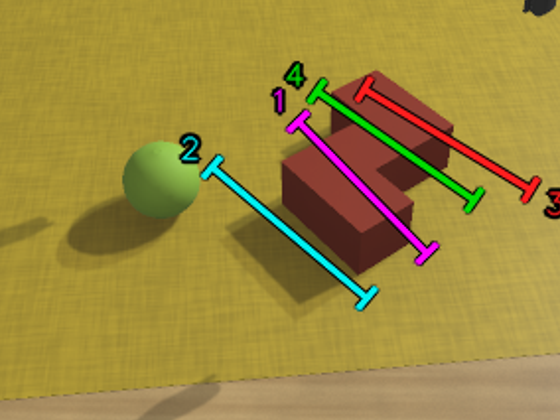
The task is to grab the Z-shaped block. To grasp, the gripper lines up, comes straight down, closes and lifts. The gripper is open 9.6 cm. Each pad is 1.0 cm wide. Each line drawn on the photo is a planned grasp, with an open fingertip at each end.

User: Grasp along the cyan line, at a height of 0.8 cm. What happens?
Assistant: The fingers miss it, and close on air.
